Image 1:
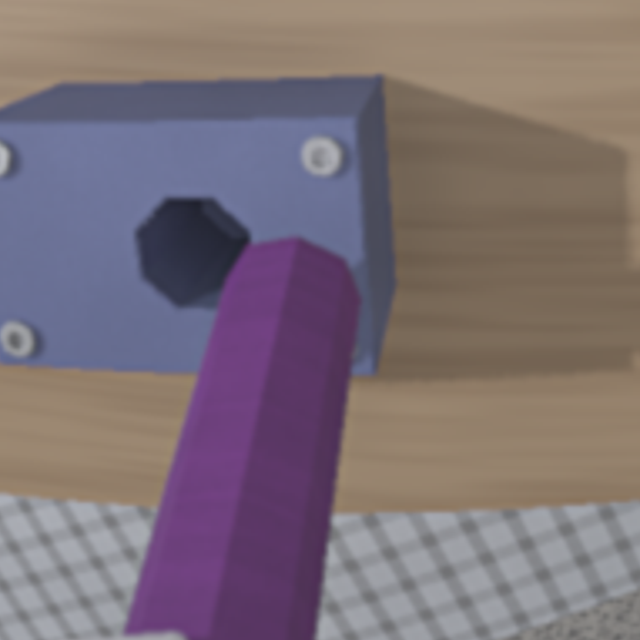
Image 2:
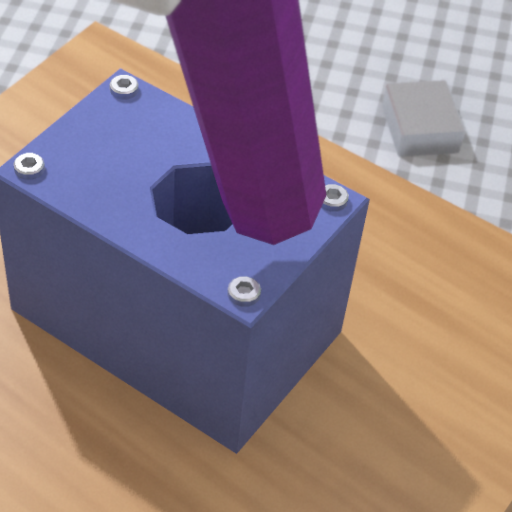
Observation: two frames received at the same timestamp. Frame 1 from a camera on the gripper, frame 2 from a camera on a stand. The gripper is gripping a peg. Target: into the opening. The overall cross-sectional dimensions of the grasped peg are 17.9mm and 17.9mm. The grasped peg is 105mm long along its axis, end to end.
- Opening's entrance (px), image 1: (194, 255)
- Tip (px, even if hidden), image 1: (294, 286)
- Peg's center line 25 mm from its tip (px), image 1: (268, 407)
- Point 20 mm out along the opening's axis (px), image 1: (159, 297)
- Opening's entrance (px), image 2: (199, 197)
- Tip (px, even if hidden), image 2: (274, 199)
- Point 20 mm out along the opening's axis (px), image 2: (203, 122)
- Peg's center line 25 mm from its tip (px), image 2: (258, 127)
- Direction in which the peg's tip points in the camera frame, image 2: [0.18, 0.37, 0.91]
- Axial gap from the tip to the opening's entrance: 12 mm
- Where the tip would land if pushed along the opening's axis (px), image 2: (269, 241)
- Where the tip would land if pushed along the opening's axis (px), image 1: (306, 262)
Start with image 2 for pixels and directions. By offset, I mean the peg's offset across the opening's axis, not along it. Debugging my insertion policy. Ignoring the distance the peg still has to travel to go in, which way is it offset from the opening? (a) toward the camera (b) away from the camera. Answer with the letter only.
a
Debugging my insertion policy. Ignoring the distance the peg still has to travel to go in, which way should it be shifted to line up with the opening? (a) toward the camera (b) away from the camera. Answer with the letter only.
b
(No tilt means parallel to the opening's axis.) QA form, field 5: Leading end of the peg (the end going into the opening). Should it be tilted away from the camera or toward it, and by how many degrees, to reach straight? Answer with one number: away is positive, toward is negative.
-15.8°
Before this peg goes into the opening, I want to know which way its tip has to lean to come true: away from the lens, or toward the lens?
Toward the lens
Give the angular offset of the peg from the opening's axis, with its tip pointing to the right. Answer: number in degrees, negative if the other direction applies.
+10.3
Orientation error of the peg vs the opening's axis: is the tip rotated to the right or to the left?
Right
